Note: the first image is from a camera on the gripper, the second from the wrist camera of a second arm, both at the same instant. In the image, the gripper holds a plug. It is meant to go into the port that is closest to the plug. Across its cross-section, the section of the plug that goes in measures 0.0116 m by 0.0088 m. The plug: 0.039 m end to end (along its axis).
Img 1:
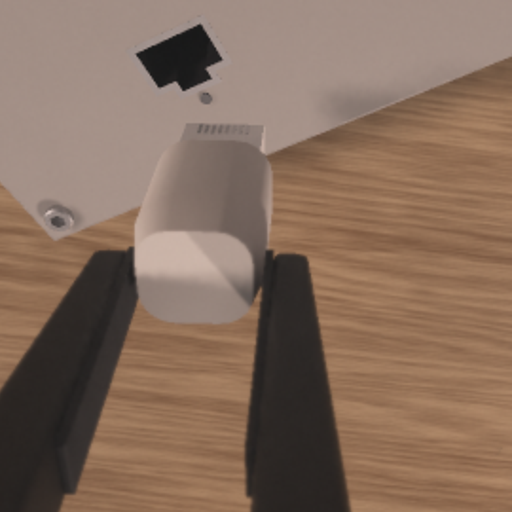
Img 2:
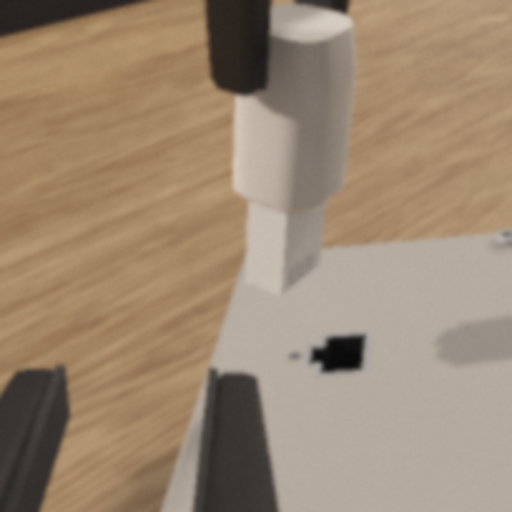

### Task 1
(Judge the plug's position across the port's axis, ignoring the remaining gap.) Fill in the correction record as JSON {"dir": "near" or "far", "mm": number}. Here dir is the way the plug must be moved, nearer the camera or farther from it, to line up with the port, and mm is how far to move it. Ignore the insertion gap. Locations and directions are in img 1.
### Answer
{"dir": "near", "mm": 2.5}

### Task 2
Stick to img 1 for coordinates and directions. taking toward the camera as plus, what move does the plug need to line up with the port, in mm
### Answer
+2.5 mm

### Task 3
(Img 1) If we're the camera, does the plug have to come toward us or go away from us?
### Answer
toward us

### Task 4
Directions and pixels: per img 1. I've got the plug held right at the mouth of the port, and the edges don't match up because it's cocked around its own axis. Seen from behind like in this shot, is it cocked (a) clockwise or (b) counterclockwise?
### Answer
a

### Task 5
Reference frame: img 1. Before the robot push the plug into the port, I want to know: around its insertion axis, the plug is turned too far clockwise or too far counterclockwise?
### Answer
Too far clockwise

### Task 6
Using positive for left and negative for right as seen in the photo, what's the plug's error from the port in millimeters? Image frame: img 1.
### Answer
-8.6 mm

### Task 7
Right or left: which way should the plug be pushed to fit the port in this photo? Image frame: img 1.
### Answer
It should be pushed to the left.

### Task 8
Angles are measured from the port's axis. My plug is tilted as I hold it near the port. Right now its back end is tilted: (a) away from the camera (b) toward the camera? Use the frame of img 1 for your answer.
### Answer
b

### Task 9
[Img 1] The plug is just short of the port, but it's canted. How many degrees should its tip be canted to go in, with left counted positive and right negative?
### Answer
+4°

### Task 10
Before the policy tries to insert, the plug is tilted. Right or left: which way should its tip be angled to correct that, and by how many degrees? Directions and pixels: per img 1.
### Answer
Left, 4 degrees
